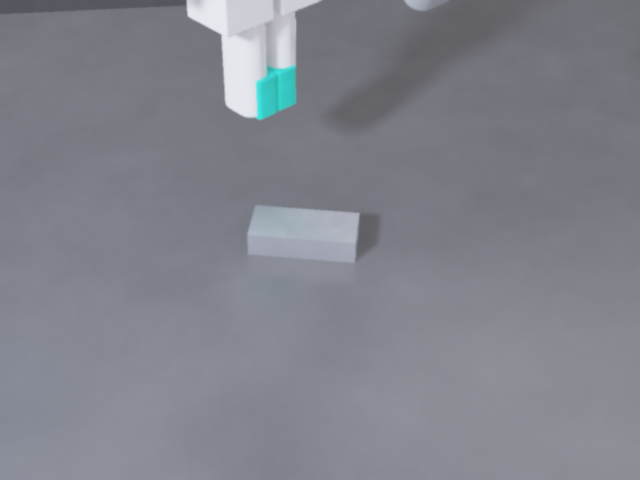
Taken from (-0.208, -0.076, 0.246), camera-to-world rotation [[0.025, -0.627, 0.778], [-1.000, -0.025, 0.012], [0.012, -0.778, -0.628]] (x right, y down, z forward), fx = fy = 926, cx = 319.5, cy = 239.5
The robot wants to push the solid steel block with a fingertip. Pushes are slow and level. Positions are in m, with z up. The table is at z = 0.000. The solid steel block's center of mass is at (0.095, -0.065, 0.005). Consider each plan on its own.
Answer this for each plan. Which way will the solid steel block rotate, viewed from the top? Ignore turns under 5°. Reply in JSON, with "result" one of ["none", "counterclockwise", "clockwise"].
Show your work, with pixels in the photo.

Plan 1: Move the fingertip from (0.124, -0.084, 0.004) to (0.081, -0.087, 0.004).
Center of mass: (304, 233)
Path: (350, 196) to (356, 258)
Looking along the push, its line passes 0.021 m left of the center of mass.
Pushing on the left turns it clockwise.
Answer: {"result": "clockwise"}

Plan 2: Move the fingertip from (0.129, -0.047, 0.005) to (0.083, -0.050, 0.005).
Center of mass: (304, 233)
Path: (267, 186) to (265, 251)
Looking along the push, its line passes 0.016 m right of the center of mass.
Pushing on the right turns it counterclockwise.
Answer: {"result": "counterclockwise"}
